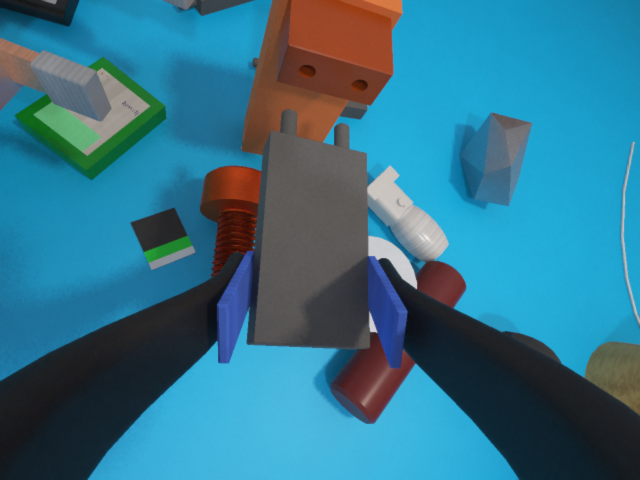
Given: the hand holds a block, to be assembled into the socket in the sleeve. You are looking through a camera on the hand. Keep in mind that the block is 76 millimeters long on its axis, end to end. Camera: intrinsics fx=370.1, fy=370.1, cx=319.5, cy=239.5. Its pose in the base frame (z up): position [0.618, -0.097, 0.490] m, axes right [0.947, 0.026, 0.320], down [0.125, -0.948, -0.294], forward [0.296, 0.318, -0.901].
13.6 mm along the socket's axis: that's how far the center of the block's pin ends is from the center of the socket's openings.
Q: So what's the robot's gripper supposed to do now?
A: Twist the block 2° counterclockwise, as seen from its rear end. Shift the block 5.7 mm right and 4.8 mm toward the camera. Then slide it straight in.

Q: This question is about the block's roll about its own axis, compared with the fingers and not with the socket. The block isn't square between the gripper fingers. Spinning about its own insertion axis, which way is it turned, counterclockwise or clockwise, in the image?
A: clockwise

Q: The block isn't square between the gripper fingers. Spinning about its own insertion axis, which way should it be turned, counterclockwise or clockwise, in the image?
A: counterclockwise

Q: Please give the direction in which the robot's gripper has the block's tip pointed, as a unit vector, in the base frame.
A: [0.00, 1.00, 0.00]

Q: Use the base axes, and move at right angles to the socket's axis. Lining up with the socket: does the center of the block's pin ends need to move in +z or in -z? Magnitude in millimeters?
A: +z, 6.4 mm

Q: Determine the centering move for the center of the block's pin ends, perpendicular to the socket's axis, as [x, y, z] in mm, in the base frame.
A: [3.9, 0.0, 6.4]

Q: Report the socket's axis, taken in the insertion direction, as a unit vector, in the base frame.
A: [0.00, 1.00, 0.00]

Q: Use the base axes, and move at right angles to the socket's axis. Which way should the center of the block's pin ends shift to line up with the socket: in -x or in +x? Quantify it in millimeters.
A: +x, 3.9 mm

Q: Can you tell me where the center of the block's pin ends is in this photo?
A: (316, 120)

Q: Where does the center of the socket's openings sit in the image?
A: (333, 78)

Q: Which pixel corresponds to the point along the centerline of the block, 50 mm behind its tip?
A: (311, 258)

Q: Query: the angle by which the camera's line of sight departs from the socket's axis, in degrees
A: 48°

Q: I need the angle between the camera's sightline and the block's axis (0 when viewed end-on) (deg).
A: 54°

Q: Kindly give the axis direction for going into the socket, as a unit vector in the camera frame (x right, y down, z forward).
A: [0.03, -0.95, 0.32]

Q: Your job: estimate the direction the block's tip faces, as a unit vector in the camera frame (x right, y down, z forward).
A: [0.03, -0.95, 0.32]

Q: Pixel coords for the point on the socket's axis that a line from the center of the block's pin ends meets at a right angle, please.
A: (333, 111)

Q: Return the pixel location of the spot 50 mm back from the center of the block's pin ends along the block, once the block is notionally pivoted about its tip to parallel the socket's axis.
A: (311, 258)

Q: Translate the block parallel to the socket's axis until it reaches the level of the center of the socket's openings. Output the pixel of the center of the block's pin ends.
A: (317, 88)
